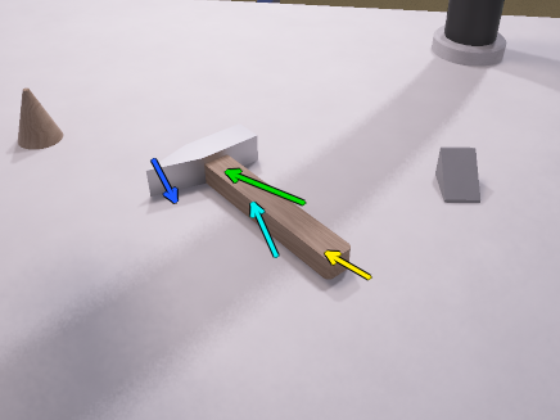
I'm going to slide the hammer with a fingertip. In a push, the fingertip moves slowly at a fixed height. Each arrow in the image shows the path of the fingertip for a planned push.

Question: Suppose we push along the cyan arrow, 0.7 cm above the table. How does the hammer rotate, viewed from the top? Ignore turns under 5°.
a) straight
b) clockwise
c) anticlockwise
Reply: c
